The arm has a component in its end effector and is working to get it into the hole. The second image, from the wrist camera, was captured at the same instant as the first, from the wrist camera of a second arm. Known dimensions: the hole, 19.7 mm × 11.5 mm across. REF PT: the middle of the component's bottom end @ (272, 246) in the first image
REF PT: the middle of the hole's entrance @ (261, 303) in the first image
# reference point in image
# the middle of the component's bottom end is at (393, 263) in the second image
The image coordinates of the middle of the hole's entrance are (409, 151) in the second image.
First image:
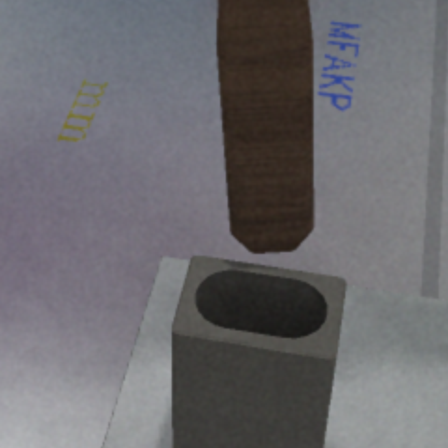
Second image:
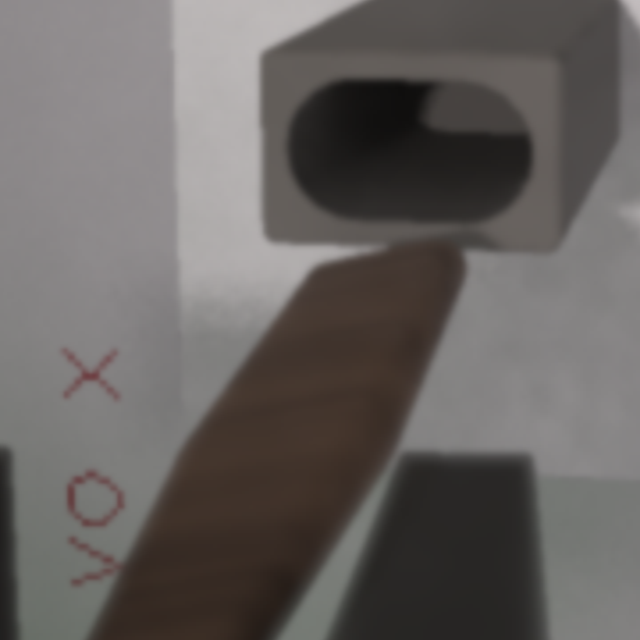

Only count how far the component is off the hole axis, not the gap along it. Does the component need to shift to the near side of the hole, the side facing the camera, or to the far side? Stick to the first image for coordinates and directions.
near
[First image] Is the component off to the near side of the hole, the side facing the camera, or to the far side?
far
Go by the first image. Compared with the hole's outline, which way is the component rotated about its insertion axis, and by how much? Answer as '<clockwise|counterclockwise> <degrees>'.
counterclockwise 12
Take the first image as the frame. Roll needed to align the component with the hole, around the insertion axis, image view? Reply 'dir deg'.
cw 12
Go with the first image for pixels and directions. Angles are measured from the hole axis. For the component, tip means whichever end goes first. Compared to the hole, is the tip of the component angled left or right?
Right.
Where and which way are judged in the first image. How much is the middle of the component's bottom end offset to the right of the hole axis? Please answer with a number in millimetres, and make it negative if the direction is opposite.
1.1
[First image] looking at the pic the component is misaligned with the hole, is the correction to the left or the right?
to the left
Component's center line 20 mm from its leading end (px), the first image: (268, 145)
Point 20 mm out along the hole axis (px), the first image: (267, 205)
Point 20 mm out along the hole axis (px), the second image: (340, 215)
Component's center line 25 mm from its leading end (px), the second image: (330, 375)
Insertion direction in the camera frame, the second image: [0.09, -0.13, 0.99]
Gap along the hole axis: 4.0 mm
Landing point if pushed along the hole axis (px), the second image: (405, 249)
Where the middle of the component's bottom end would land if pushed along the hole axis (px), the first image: (271, 264)
